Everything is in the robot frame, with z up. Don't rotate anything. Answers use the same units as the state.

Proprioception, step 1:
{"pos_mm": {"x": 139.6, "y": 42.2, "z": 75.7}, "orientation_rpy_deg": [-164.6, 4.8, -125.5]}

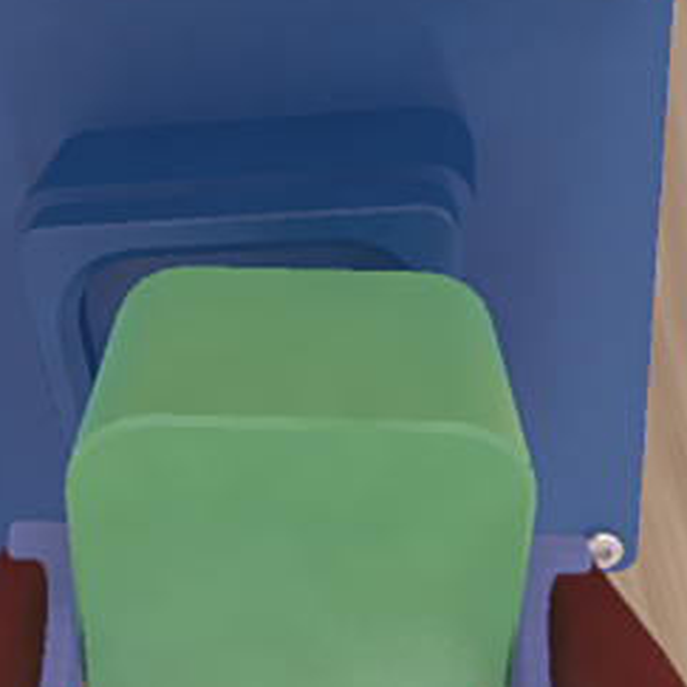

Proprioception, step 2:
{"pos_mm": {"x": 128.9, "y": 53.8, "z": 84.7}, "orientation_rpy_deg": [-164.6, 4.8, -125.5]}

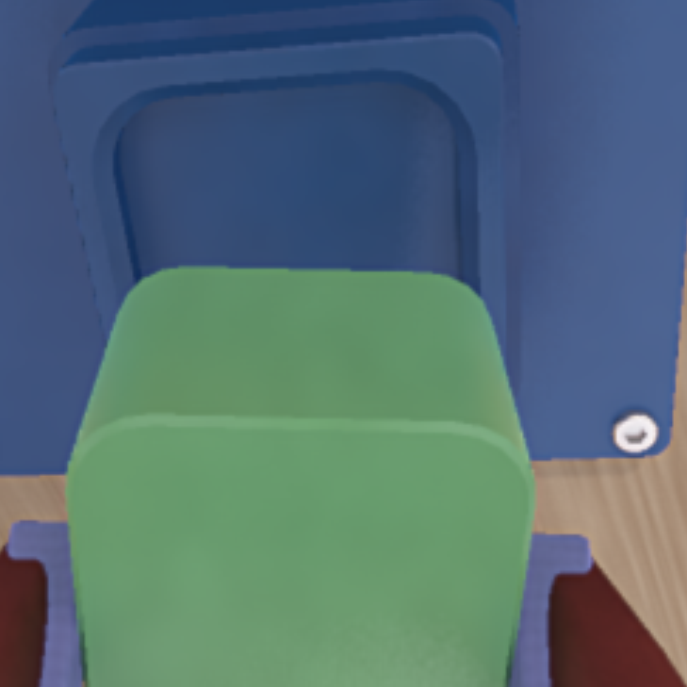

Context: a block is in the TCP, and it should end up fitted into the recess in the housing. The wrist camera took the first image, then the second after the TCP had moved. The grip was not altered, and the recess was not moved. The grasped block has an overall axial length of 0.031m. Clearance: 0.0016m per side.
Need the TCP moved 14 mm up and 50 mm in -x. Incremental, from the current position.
{"x": -50.0, "y": 0.0, "z": 14.0}
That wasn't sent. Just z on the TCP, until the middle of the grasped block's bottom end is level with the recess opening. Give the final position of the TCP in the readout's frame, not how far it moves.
{"x": 128.9, "y": 53.8, "z": 56.3}
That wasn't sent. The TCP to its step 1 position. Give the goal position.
{"x": 139.6, "y": 42.2, "z": 75.7}
